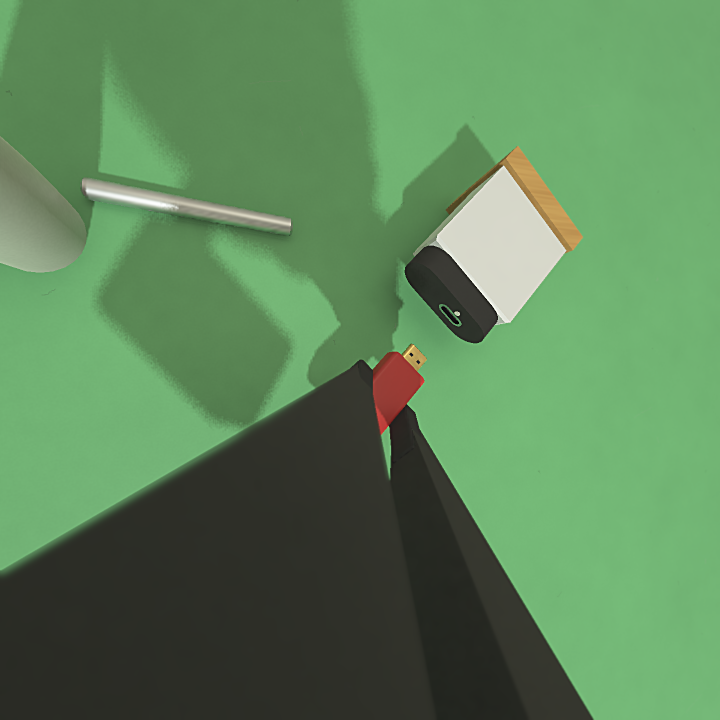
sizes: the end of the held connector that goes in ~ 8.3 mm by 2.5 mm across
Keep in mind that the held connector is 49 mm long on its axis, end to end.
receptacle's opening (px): (450, 315)
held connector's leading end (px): (419, 351)
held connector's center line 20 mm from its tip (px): (382, 394)
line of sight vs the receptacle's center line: 59.9°
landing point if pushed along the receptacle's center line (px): (449, 315)
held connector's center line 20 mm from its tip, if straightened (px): (382, 394)
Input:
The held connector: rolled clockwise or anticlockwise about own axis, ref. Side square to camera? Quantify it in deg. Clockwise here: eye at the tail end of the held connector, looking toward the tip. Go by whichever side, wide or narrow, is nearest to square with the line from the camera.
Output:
clockwise, 19.2°
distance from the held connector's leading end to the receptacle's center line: 0.1 mm
